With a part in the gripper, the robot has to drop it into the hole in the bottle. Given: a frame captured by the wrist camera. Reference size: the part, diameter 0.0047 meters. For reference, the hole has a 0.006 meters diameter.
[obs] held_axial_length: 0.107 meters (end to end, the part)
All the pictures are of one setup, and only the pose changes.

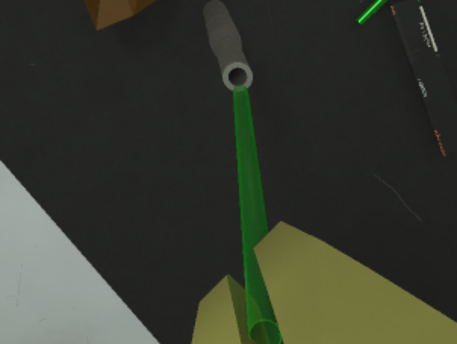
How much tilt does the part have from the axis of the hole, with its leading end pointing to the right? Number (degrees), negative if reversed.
4
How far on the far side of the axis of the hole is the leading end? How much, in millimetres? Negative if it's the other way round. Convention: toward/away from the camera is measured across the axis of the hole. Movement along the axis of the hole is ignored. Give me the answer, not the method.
3.4
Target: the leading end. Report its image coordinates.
(240, 91)
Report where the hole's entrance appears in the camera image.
(237, 76)

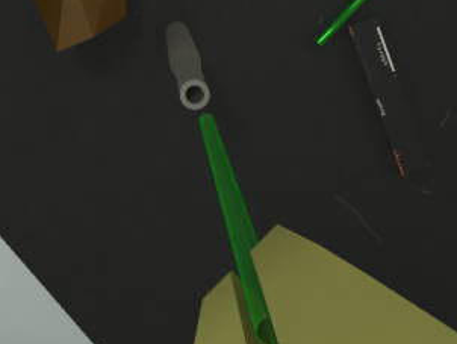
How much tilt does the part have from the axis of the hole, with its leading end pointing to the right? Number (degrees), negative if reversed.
0
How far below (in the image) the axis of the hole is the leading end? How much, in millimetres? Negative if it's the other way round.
7.2
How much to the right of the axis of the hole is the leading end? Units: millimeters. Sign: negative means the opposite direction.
3.4
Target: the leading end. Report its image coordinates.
(206, 120)
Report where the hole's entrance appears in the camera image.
(194, 94)

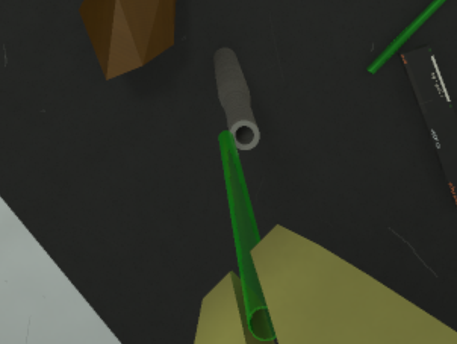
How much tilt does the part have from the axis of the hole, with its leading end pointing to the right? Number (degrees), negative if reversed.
-1
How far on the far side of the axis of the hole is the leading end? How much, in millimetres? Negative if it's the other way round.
-1.8
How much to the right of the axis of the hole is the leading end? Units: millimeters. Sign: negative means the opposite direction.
-5.8
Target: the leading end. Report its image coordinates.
(226, 138)
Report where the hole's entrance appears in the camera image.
(244, 135)

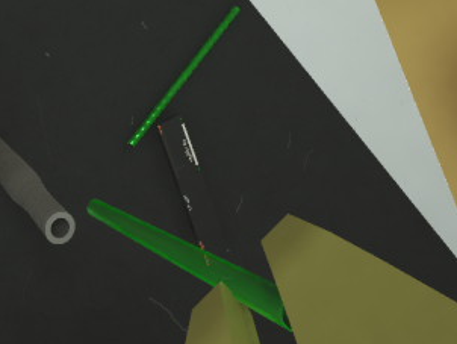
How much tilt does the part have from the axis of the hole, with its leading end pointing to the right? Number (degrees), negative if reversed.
2
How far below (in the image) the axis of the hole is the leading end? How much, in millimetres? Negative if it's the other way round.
-8.1
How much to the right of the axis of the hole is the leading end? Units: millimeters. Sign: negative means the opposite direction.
7.6
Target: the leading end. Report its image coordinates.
(94, 207)
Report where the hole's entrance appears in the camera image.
(60, 228)

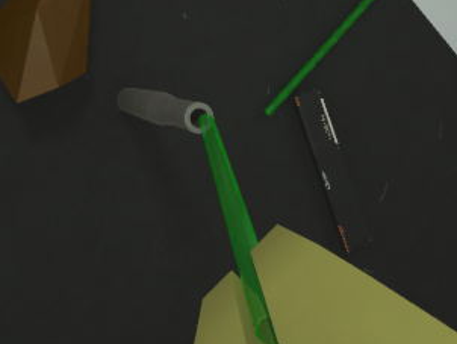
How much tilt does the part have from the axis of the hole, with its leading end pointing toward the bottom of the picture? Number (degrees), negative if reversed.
-14
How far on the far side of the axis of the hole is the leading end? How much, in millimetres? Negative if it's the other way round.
2.2
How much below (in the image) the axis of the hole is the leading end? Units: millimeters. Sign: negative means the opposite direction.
0.3
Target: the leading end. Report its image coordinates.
(206, 120)
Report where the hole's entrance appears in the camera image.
(199, 118)
